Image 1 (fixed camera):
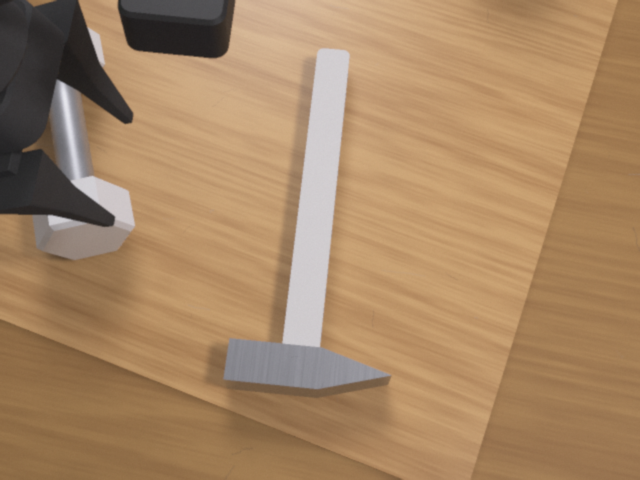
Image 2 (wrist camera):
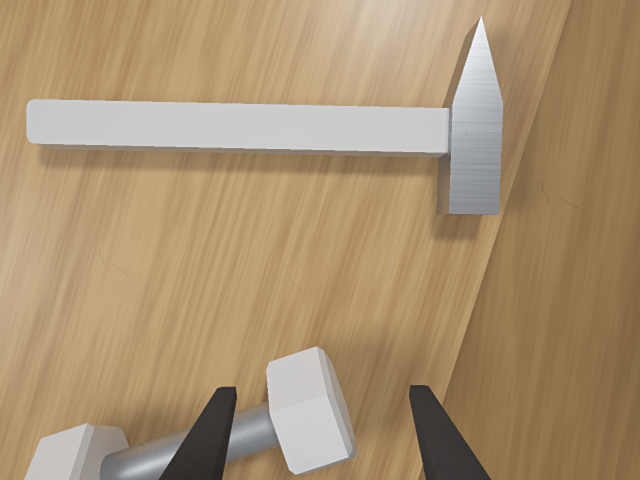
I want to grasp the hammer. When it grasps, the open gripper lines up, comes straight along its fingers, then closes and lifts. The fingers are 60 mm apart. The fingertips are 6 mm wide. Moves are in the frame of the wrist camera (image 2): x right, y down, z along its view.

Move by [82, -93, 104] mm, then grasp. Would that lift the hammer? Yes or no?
Yes

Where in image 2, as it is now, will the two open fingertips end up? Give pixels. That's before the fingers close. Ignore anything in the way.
[412, 169] and [517, 168]
